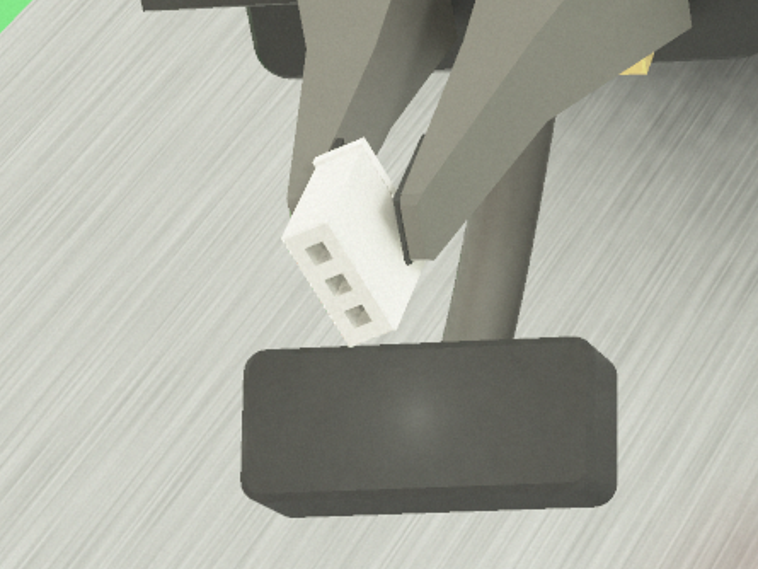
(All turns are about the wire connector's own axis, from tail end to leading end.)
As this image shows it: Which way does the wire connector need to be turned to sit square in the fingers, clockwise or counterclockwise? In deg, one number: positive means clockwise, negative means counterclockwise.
20
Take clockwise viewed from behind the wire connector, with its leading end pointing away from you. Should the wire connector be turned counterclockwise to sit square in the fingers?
yes
